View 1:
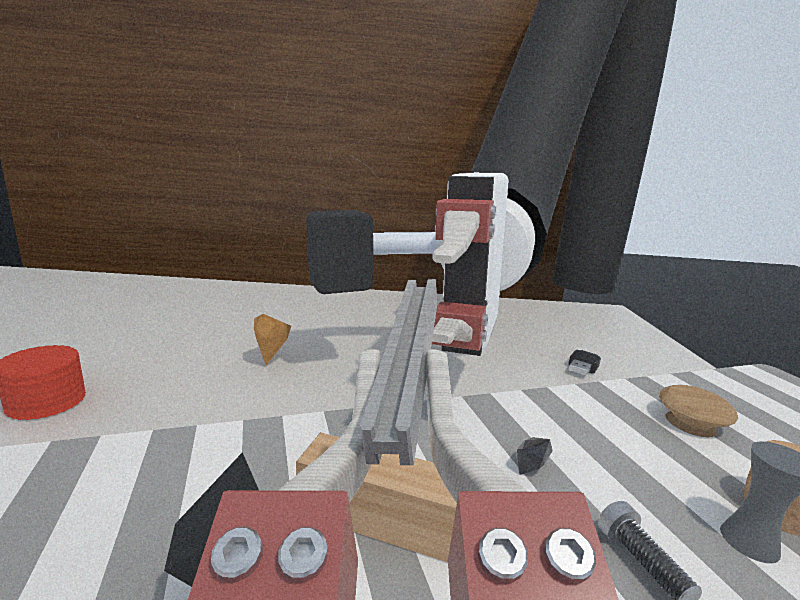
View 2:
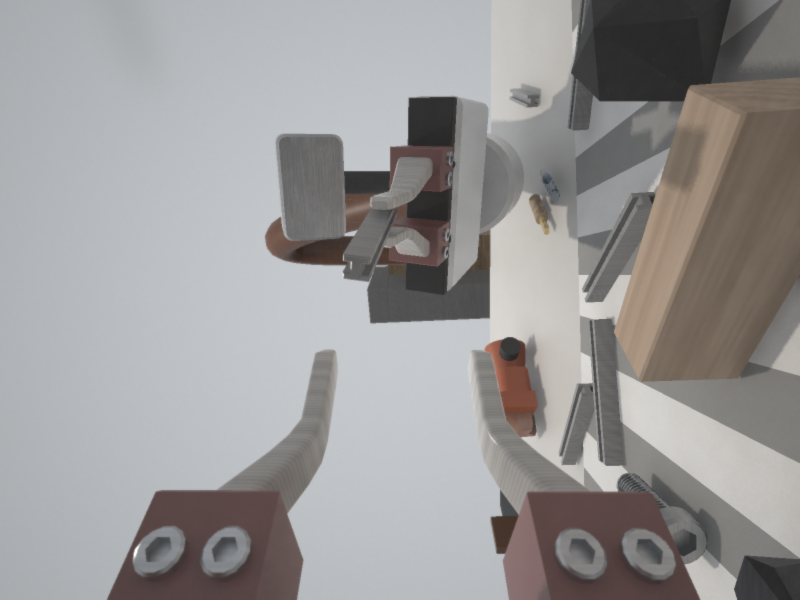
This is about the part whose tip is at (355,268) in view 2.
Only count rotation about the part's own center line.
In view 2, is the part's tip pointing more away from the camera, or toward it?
Toward
